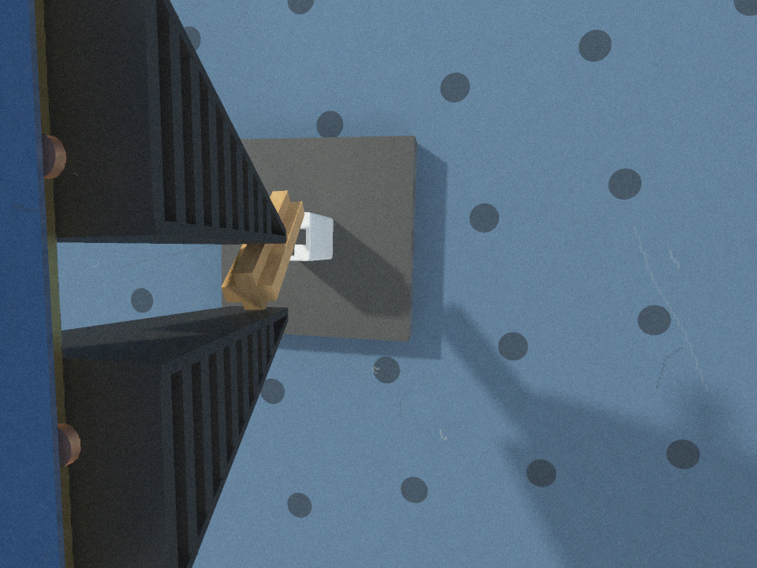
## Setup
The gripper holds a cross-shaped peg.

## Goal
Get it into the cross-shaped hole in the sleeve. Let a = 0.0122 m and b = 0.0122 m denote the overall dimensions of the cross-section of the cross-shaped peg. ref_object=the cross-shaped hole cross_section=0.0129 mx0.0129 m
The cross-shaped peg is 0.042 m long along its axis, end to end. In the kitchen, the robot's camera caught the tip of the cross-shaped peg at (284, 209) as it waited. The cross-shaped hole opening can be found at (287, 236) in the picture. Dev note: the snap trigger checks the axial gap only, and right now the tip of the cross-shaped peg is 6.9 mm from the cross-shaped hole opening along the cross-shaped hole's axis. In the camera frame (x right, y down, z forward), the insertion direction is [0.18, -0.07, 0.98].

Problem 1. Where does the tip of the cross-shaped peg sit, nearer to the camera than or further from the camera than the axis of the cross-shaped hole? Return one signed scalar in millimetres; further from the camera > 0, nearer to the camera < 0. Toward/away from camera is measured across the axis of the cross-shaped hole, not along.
-0.5
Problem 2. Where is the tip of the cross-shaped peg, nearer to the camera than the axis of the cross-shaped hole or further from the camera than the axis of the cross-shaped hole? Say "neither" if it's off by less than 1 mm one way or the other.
neither
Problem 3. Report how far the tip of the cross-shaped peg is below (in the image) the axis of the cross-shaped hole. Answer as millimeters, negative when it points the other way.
-8.4
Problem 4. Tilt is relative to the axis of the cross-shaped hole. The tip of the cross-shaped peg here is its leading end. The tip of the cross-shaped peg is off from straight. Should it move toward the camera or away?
toward
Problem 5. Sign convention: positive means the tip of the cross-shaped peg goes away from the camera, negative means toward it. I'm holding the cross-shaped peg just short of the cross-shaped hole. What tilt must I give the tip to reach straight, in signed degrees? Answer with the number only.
-13
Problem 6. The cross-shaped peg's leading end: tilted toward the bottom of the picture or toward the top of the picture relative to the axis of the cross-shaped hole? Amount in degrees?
Up, 31°
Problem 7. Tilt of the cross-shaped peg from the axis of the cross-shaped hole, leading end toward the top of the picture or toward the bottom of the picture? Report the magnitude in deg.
Up, 31°
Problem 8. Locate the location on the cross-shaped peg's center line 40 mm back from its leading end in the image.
(251, 288)
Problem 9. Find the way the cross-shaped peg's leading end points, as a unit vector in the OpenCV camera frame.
[0.04, -0.60, 0.80]
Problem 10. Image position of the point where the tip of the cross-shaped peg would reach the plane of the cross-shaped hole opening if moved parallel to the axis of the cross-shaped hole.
(292, 210)
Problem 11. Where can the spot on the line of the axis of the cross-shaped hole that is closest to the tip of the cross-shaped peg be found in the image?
(278, 235)
